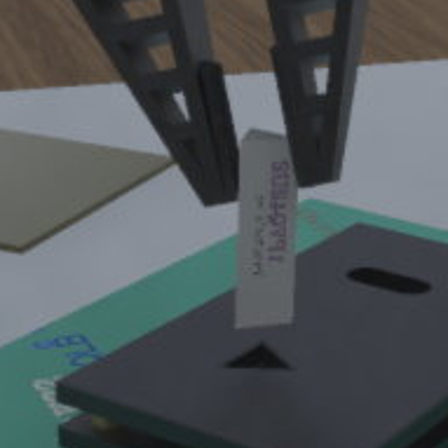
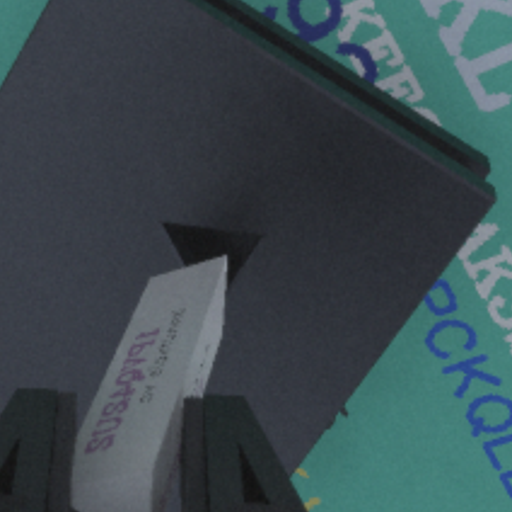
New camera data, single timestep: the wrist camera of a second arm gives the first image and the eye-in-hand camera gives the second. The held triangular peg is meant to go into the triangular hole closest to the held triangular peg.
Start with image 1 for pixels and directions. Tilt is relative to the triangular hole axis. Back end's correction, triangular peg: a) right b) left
b

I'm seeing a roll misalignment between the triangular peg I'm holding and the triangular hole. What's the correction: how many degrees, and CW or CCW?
26.0° CW

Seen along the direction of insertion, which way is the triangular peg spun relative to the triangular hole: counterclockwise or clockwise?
It's spun counterclockwise.

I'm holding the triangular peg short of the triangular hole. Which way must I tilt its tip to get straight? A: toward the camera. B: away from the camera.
B

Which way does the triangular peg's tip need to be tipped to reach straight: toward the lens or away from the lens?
Away from the lens, by 4.5°.
